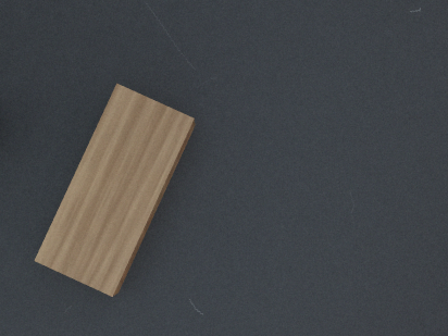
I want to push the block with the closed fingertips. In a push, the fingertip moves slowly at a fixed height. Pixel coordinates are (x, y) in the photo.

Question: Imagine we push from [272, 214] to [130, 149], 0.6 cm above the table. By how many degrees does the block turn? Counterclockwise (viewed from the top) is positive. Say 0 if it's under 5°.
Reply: 28
